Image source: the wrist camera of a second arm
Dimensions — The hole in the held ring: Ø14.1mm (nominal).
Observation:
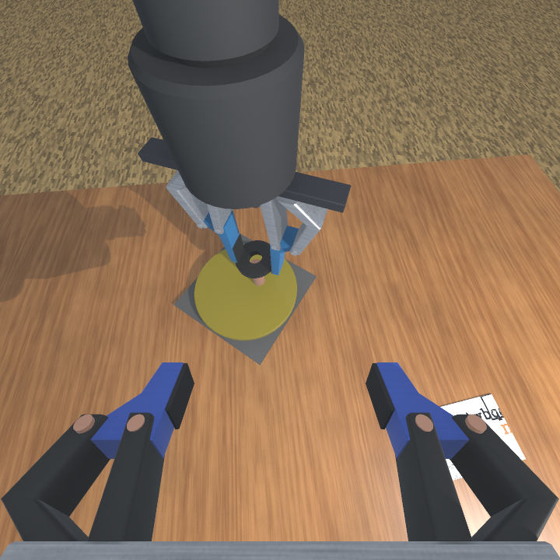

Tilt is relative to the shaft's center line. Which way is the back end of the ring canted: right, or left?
It's canted left.
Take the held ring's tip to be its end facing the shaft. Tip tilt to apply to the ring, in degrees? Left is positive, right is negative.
+7°
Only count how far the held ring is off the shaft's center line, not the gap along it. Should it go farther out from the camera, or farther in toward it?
Farther in toward the camera, 2.3 mm.
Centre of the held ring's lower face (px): (256, 260)
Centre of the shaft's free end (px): (255, 264)
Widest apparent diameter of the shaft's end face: 13 px
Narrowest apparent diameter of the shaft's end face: 12 px
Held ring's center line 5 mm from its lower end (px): (255, 258)
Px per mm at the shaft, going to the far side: 0.9
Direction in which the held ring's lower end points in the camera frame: [0.13, 0.45, 0.88]
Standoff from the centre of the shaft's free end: 3.8 mm
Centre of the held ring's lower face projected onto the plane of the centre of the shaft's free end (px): (256, 262)
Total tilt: 8°
